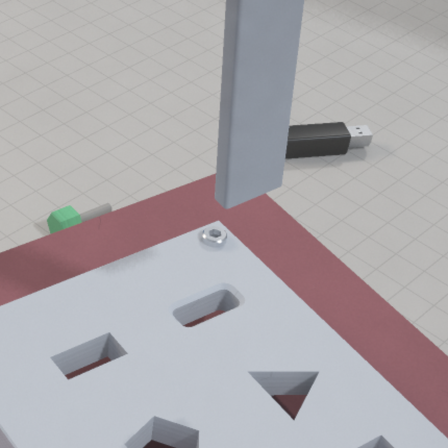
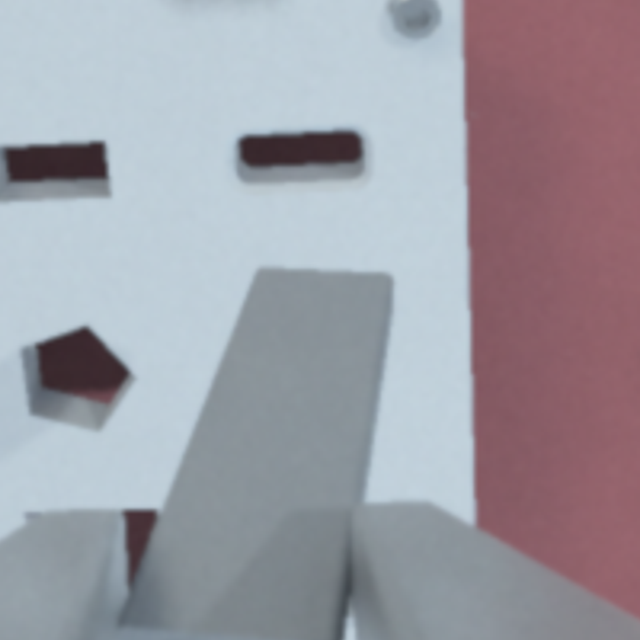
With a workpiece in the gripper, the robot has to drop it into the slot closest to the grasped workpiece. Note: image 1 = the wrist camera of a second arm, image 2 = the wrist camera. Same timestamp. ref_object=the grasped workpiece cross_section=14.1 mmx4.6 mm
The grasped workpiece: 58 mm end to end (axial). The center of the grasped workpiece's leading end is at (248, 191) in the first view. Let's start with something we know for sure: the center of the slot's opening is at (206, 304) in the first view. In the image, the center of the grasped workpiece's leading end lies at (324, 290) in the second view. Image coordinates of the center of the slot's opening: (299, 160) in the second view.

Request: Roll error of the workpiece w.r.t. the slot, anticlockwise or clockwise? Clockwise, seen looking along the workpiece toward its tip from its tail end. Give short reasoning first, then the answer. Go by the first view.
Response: Across its tip, its midline runs from (219, 203) to (277, 179)
Matched to the slot, that would run from (220, 204) to (275, 178)
So it's rolled about 3° clockwise
So: clockwise
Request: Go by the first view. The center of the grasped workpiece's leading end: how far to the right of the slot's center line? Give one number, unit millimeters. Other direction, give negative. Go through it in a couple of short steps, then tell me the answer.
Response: Tip at (248, 191), slot at (206, 304)
Gap along the axis ≈ 33.2 mm
Pushed straight in, it lands at (227, 308)
Its miss has a component of 20.8 px to the right
Scale that way ≈ 4.43 px/mm
Offset = 20.8 / 4.43 = 4.7 mm
So: 4.7
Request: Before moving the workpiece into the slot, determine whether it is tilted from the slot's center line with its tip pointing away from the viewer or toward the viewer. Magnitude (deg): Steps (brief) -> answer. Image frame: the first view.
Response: Tip at (248, 191)
30 mm back along its center line: (259, 64)
If it were straight, that would be at (272, 59)
The difference has a component of 6.2 px toward the viewer
At about 2.94 px/mm, that's 6.2 / 2.94 = 2.1 mm
Its tail end leans asin(2.1 / 30) = 4° that way, so its tip points away from the viewer
So: 4 degrees away
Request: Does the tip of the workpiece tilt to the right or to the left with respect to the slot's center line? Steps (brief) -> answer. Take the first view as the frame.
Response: Tip at (248, 191)
30 mm back along its center line: (259, 64)
If it were straight, that would be at (272, 59)
The difference has a component of 11.3 px to the left
At about 5.55 px/mm, that's 11.3 / 5.55 = 2.0 mm
Its tail end leans asin(2.0 / 30) = 4° that way, so its tip points to the right
So: right
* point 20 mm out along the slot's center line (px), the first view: (217, 236)
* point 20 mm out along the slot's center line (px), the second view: (294, 216)
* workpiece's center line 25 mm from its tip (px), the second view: (292, 409)
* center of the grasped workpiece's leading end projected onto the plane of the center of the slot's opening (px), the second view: (327, 184)
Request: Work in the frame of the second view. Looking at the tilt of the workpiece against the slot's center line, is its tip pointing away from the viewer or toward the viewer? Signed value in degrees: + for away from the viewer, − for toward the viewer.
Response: -1
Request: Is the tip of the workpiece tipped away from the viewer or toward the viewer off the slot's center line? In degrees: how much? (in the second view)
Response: 1 degree toward
